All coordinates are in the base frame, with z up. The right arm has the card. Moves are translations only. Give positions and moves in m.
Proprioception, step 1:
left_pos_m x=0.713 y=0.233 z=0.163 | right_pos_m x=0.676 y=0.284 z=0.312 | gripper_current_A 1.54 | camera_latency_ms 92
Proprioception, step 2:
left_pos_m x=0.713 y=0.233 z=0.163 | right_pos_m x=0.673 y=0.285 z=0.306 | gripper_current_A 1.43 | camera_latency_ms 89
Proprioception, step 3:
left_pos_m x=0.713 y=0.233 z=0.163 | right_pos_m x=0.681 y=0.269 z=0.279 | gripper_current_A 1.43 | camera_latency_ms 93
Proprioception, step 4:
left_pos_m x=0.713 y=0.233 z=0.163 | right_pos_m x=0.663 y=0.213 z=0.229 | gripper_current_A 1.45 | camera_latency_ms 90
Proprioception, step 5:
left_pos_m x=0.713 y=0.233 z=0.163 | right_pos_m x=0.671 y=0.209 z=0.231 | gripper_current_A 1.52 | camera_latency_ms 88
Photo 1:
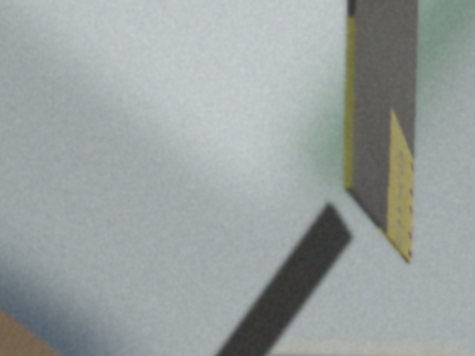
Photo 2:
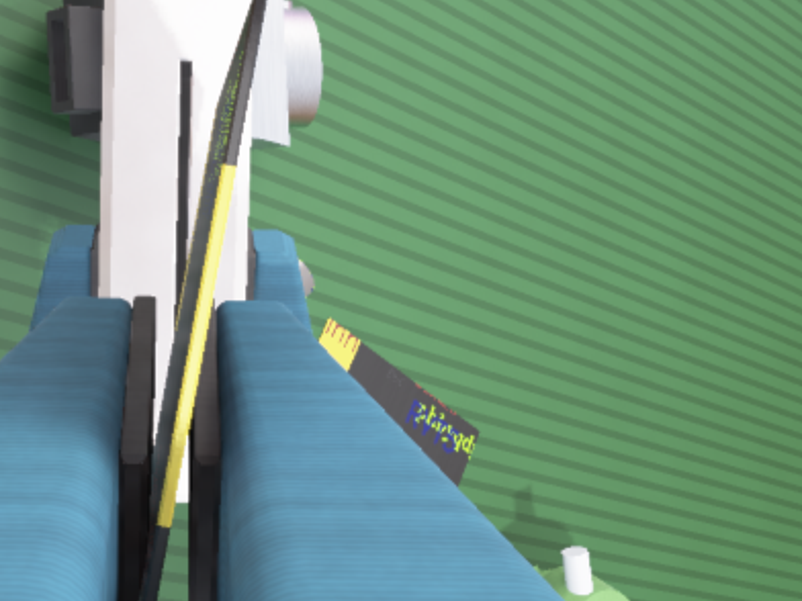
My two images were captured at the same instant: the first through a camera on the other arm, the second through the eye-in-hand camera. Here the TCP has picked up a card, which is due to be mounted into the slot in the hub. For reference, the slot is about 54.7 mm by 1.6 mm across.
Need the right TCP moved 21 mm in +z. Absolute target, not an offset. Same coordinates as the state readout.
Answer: x=0.671 y=0.209 z=0.252
